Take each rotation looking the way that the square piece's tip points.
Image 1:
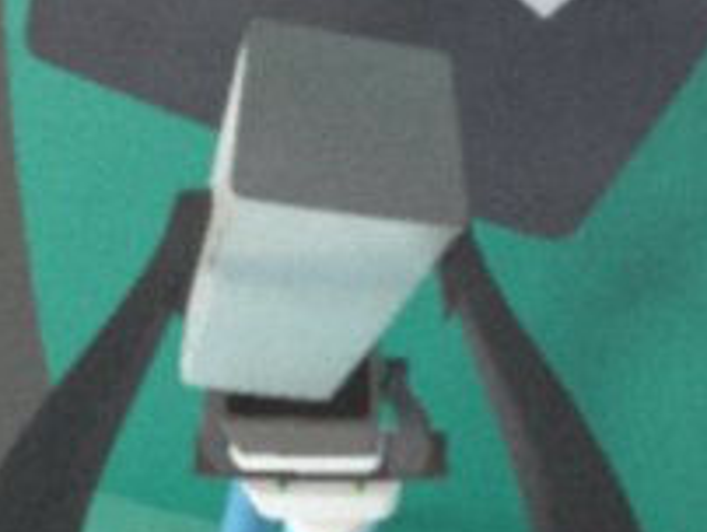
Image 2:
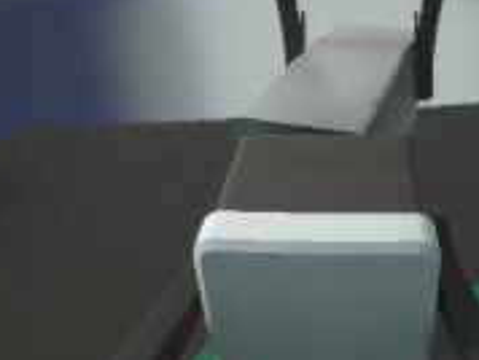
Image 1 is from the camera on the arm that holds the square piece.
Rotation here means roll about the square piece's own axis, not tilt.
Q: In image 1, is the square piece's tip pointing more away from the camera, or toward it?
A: away
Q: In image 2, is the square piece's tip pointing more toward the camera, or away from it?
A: toward
